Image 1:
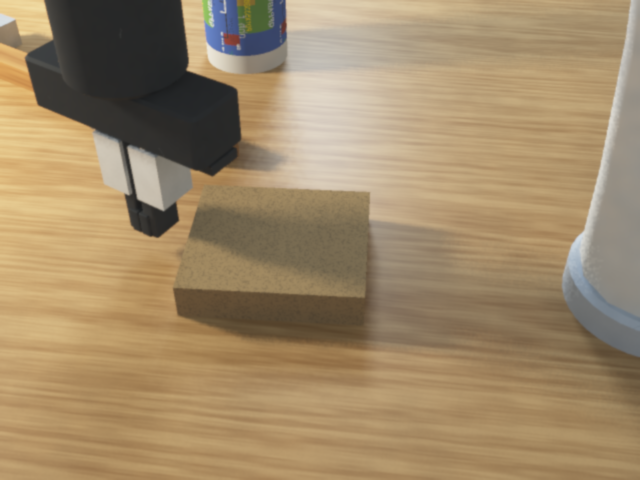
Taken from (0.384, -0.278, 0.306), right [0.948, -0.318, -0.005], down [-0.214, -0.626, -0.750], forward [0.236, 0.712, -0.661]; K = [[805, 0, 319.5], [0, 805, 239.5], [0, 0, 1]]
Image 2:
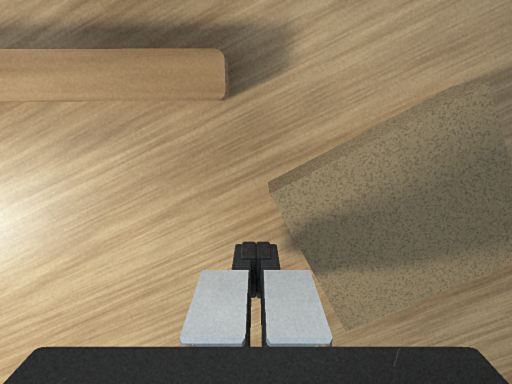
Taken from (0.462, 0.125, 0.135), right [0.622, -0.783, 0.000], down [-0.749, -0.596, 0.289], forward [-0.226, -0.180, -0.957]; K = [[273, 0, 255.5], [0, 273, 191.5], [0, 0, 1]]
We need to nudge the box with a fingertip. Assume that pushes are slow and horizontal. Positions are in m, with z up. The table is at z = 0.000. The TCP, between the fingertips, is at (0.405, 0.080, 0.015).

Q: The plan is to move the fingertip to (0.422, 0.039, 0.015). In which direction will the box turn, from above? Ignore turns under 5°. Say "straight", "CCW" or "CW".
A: CCW

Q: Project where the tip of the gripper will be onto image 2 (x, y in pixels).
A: (338, 281)

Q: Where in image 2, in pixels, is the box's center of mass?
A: (396, 215)

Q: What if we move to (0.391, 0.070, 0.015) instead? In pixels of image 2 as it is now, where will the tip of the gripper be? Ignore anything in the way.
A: (254, 290)

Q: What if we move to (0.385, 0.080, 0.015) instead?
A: (231, 288)

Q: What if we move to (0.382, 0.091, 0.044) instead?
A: (199, 323)
